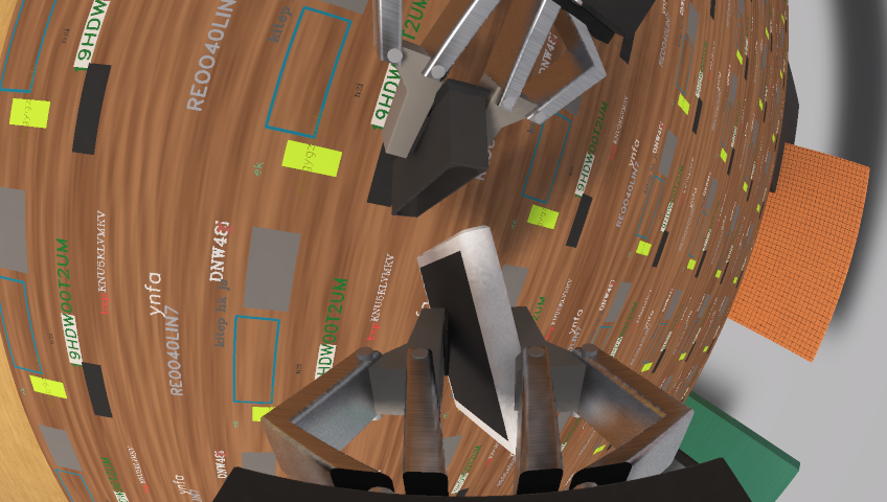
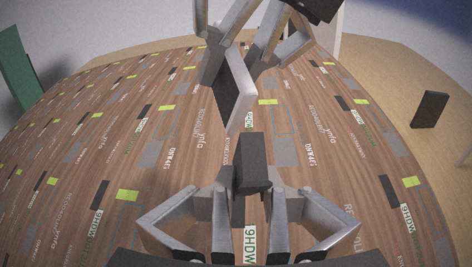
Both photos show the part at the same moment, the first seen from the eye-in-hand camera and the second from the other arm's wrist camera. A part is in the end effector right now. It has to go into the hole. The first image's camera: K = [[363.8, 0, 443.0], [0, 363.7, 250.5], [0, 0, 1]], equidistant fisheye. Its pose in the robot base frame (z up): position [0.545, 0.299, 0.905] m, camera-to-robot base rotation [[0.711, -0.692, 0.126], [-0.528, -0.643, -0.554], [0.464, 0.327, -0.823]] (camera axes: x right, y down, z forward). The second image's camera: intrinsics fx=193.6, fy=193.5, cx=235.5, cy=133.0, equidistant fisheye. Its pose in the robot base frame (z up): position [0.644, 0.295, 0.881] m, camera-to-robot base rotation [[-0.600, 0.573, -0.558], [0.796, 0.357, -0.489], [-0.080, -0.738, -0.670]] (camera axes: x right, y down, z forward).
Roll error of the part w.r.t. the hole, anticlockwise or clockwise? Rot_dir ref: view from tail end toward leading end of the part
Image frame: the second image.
Anticlockwise
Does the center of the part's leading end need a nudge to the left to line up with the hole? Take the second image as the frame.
No
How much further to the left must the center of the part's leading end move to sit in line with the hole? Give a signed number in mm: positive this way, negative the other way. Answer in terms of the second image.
-1
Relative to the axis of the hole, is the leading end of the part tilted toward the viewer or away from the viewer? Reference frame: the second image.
Away
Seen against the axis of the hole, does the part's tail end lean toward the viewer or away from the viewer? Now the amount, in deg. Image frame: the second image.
Toward, 3°
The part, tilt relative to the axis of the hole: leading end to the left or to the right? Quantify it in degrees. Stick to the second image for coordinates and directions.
Right, 15°
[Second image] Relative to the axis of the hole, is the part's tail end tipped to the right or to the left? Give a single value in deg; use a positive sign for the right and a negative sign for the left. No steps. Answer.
-15
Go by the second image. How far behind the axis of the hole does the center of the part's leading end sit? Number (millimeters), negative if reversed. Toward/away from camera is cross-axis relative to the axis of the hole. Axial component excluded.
-8
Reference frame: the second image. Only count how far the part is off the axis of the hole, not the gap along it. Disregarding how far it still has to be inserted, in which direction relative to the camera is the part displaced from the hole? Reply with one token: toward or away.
toward
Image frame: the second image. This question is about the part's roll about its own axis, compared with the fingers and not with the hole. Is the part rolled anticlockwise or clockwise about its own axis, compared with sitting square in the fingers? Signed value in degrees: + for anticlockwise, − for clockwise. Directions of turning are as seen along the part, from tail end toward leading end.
-20
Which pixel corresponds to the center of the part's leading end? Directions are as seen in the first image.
(445, 243)
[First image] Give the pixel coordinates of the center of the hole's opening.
(430, 196)
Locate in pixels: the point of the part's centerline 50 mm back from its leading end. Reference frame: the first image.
(480, 379)
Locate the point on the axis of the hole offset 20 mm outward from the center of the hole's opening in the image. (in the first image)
(430, 248)
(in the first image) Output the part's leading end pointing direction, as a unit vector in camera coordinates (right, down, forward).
[-0.25, -0.97, 0.06]
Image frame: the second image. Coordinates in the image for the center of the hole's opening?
(244, 149)
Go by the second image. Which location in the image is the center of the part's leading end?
(240, 119)
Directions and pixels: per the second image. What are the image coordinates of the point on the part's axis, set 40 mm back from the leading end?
(223, 74)
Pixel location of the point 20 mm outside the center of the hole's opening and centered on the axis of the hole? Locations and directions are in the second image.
(242, 122)
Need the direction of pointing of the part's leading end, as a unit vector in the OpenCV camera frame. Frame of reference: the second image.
[0.31, 0.90, -0.30]
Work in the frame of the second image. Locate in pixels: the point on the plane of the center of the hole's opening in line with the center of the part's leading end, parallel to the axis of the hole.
(242, 146)
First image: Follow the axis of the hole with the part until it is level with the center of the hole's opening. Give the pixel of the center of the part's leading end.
(445, 191)
